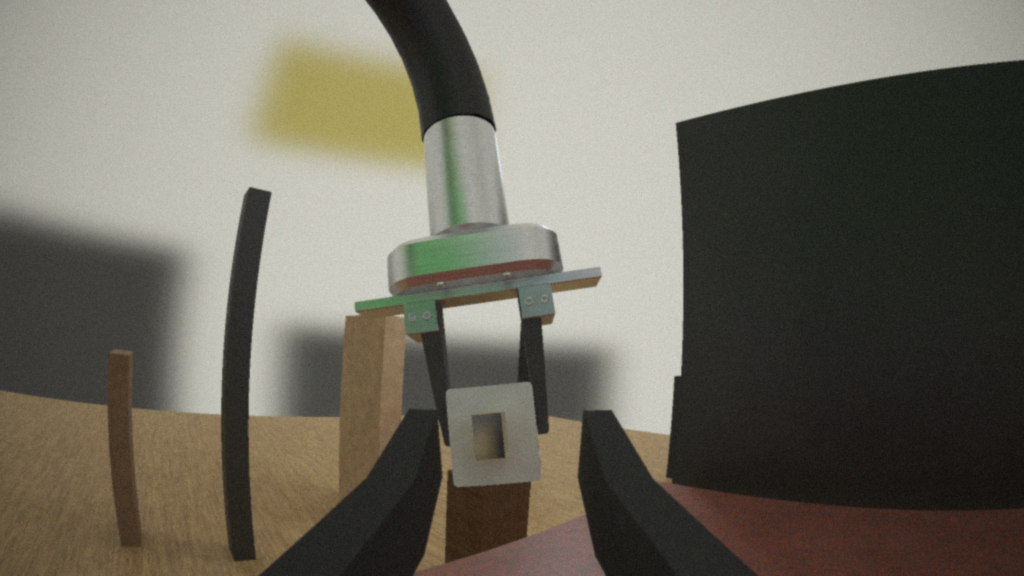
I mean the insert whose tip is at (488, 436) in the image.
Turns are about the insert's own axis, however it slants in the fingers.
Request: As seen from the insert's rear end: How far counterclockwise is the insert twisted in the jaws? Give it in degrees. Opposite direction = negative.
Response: 2
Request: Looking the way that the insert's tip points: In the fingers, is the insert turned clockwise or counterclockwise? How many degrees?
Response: counterclockwise, 2°
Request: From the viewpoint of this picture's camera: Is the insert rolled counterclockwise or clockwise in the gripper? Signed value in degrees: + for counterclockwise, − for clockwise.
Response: -2
